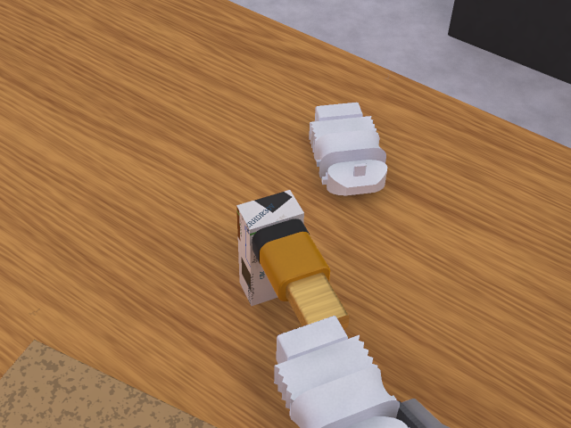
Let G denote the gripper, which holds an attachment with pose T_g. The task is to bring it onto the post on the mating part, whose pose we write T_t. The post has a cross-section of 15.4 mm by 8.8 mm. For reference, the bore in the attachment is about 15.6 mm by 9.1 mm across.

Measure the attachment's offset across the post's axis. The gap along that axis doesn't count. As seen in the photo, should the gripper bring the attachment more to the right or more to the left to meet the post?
It should bring it more to the right.
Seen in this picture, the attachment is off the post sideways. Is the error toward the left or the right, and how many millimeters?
Toward the left, 8.9 mm
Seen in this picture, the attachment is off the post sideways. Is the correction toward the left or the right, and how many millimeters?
Toward the right, 8.9 mm
